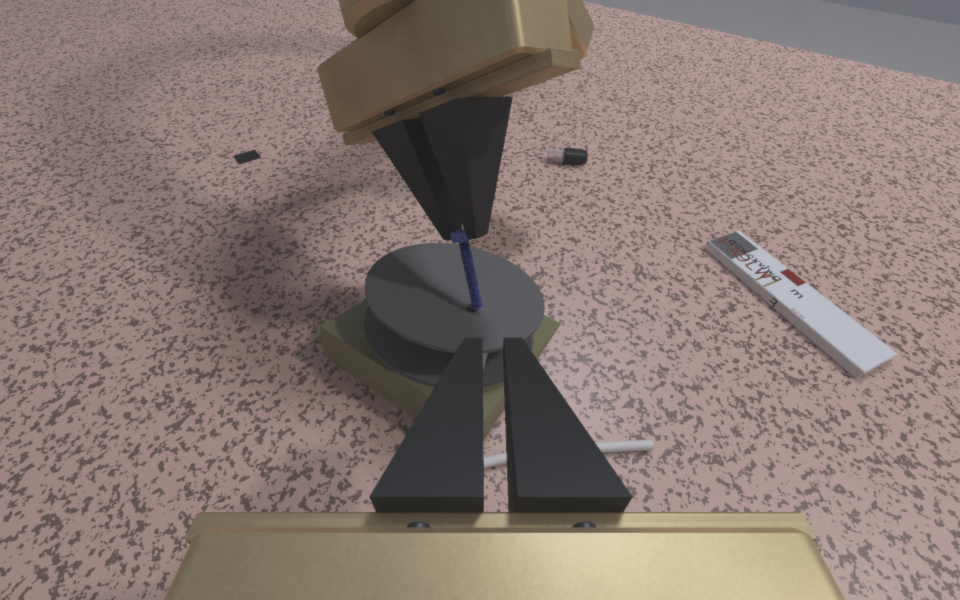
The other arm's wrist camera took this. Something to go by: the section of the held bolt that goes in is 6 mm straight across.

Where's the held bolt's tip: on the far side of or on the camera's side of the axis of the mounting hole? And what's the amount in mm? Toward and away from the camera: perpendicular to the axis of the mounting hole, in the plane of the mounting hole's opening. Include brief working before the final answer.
Tip at (477, 307), mounting hole at (471, 307)
Gap along the axis ≈ 3.3 mm
Pushed straight in, it lands at (476, 312)
Its miss has a component of 3.3 px towards the camera
Scale that way ≈ 1.13 px/mm
Offset = 3.3 / 1.13 = 2.9 mm
Final answer: 2.9 mm to the camera's side

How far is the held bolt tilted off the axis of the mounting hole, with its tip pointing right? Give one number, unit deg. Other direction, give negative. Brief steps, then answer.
Tip at (477, 307)
30 mm back along its center line: (465, 252)
If it were straight, that would be at (488, 258)
The difference has a component of 23.8 px left
At about 2.02 px/mm, that's 23.8 / 2.02 = 11.8 mm
Its tail end leans asin(11.8 / 30) = 23° that way, so its tip points right
Final answer: 23

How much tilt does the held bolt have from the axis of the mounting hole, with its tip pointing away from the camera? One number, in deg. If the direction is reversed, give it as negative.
-17

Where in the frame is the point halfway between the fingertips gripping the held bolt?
(465, 238)

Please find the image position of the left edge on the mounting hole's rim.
(465, 306)

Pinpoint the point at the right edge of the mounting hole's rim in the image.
(478, 309)

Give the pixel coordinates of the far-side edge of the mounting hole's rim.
(472, 304)

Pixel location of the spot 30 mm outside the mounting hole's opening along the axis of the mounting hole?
(481, 260)

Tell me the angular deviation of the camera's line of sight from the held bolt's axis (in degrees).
72

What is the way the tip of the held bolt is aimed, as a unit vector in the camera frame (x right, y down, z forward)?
[0.20, 0.94, 0.29]

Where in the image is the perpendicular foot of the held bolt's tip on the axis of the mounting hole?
(472, 303)
